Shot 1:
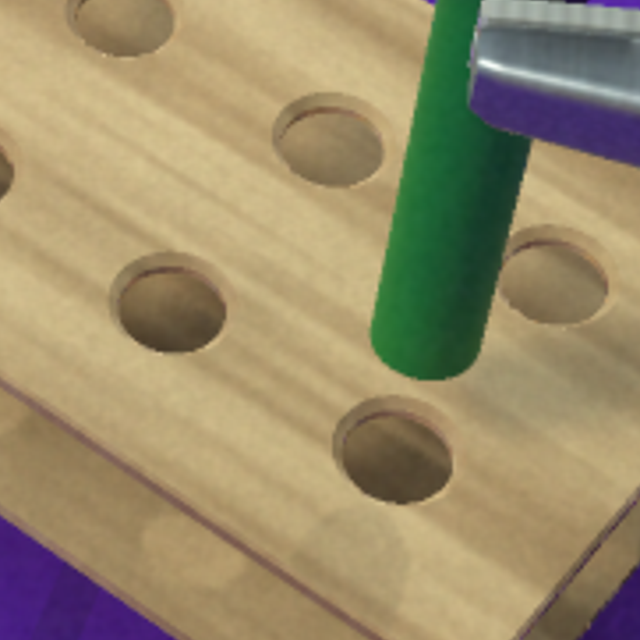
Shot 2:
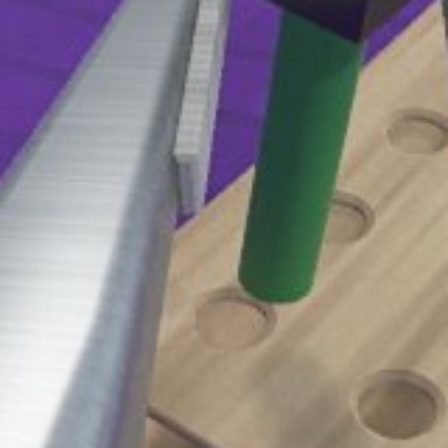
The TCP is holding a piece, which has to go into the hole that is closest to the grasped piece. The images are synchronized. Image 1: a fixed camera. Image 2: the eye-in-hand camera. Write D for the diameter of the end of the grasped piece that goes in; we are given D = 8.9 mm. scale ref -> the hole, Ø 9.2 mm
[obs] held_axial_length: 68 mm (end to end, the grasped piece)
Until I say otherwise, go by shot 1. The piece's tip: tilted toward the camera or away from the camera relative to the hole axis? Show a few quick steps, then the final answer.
If it were straight, the piece would be seen about 37° from end-on
It's seen about 42° from end-on
Its back end leans 42 - 37 = 5° away from the camera, so its tip points toward the camera
Final answer: toward
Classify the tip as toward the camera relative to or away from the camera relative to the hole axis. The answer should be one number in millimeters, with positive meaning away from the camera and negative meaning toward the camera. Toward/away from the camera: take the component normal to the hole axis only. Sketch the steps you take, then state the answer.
Shot 1: tip at (423, 346), hole at (398, 450)
Shot 2: tip at (274, 282), hole at (231, 318)
Let g be the gap along the axis, d the offset away from shot 1's camera, and s the offset to the right in shot 1
s ≈ 0.0 mm
In shot 1 it looks 8.5 mm out along the axis: 0.57 g + 0.82 d = 8.5
In shot 2 it looks 4.5 mm out along the axis: 0.67 g - 0.13 d - 0.73 s = 4.5
Solving: g = 7.7 mm, d = 5.0 mm
Final answer: 5.0
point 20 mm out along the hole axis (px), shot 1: (433, 302)
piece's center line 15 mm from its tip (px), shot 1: (452, 216)
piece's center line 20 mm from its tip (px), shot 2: (298, 158)
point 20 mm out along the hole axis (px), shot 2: (235, 201)
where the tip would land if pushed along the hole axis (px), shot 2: (271, 325)
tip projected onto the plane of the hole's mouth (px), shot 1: (410, 402)
